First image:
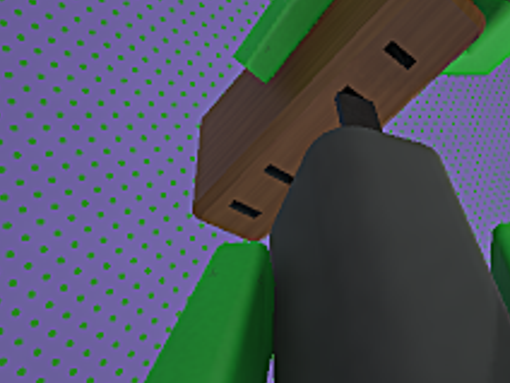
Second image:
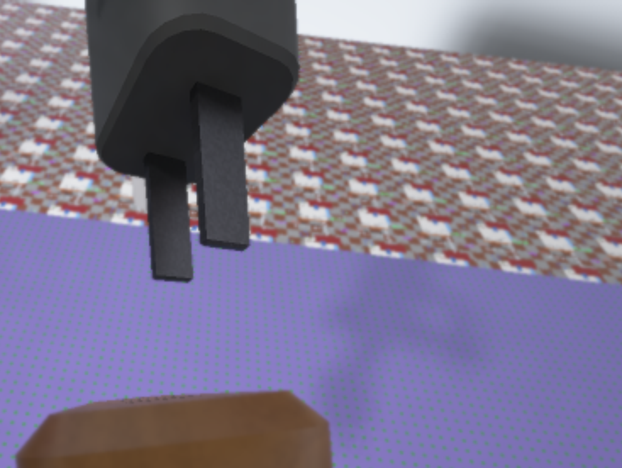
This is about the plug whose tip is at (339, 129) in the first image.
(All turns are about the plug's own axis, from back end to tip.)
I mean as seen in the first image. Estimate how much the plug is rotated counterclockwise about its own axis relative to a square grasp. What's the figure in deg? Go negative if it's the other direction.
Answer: -28
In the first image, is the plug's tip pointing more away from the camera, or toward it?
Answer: away
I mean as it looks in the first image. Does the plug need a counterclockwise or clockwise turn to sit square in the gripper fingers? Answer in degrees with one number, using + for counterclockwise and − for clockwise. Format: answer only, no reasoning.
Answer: 28
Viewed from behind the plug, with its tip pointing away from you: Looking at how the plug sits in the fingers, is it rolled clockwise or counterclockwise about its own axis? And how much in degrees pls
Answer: 28° clockwise
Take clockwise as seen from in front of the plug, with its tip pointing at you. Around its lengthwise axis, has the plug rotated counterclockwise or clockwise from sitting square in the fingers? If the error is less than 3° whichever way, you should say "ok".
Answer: counterclockwise
